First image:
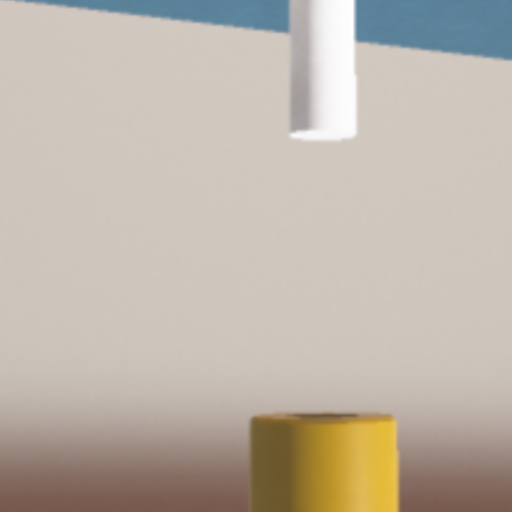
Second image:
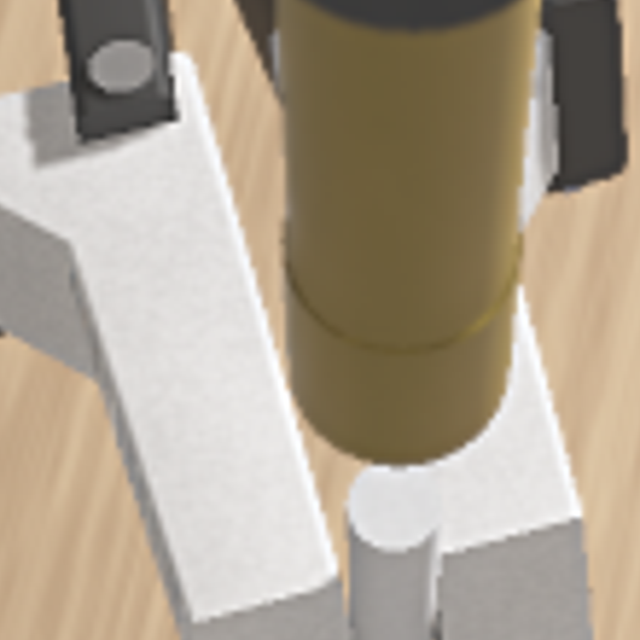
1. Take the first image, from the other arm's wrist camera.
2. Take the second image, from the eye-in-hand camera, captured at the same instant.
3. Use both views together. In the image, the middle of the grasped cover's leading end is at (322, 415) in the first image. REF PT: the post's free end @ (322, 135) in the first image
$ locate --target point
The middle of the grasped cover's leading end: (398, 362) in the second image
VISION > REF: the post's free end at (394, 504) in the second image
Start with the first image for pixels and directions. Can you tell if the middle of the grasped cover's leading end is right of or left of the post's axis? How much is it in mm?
0 mm
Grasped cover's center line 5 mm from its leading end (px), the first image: (323, 483)
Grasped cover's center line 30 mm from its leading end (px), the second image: (405, 107)
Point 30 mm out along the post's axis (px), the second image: (399, 300)
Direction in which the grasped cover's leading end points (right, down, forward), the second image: [-0.03, 0.50, 0.86]
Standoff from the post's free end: 22 mm
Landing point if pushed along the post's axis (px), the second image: (395, 505)
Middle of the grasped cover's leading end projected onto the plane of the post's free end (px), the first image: (322, 135)
